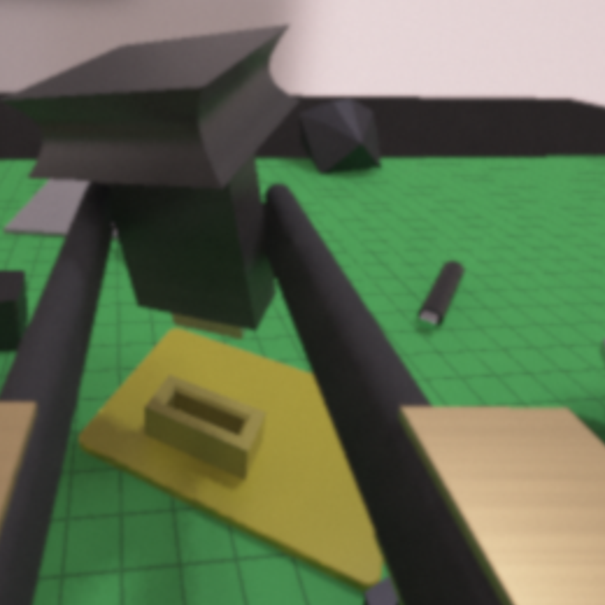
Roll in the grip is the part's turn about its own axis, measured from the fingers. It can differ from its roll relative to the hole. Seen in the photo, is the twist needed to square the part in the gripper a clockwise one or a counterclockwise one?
It's a counterclockwise twist.
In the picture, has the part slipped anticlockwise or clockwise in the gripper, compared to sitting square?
clockwise
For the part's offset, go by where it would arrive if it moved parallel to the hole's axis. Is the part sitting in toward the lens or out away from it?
out
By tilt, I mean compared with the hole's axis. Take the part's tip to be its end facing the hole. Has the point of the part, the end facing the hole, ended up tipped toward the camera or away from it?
Away from it
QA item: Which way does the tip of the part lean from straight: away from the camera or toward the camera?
The tip leans 6° away from the camera.
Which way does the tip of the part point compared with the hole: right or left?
Right
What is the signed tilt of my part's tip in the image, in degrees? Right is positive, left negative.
13°
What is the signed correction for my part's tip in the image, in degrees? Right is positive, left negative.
-13°
